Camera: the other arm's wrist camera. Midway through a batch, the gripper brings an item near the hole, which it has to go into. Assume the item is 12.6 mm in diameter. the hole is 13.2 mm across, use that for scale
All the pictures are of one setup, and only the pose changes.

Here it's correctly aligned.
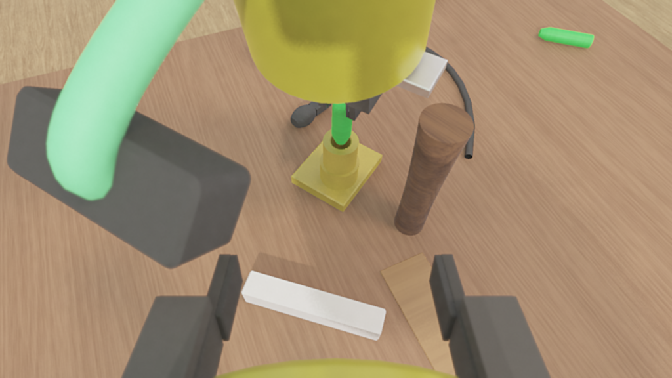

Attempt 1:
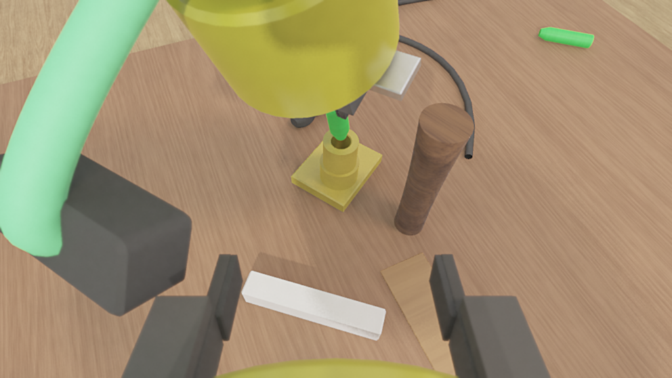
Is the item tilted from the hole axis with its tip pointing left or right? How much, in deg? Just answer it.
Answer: Right, 8°
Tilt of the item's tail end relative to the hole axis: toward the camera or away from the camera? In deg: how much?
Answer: Toward, 5°
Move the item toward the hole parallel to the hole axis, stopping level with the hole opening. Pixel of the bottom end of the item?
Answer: (340, 138)

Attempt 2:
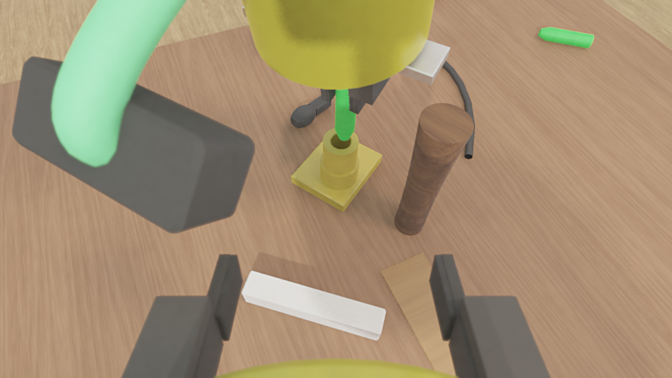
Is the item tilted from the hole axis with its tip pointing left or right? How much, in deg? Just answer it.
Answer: Right, 1°
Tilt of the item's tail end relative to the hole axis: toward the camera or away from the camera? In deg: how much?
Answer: Away, 2°
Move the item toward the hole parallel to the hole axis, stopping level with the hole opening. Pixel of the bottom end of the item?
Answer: (344, 138)

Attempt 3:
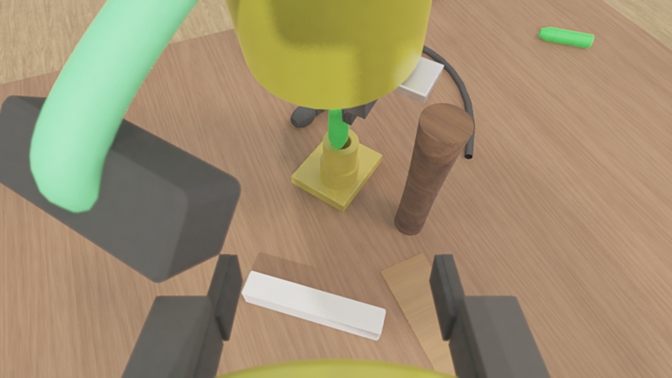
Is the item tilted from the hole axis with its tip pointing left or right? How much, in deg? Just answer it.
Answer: 0°
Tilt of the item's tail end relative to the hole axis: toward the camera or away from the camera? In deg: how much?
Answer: 0°
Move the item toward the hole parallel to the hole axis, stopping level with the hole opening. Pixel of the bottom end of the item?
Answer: (337, 144)
